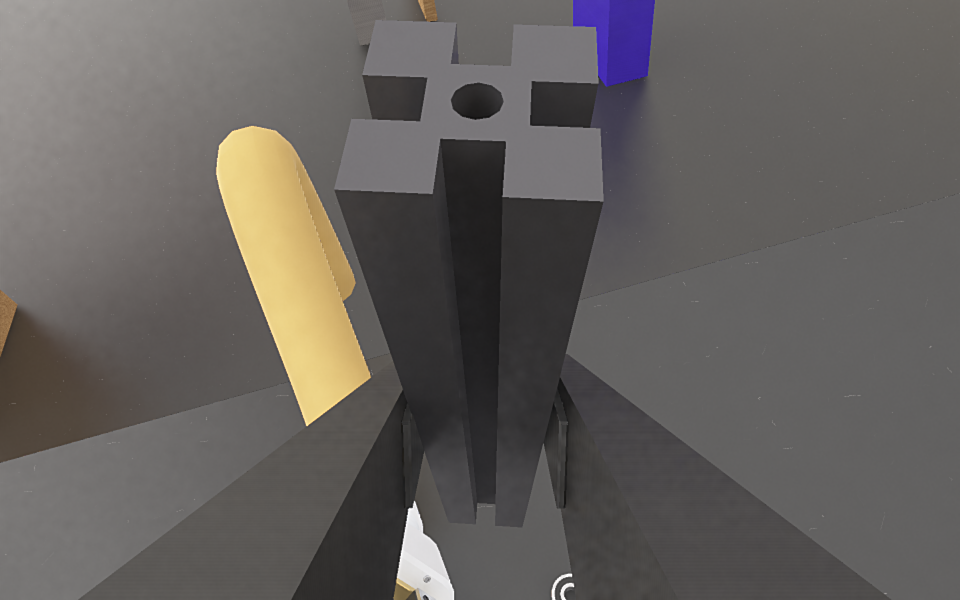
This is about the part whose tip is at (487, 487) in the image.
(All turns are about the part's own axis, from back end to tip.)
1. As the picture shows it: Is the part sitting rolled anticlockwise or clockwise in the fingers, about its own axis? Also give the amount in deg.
4° clockwise

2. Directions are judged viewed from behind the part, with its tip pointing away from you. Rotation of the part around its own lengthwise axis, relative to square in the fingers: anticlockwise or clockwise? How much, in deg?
4° clockwise
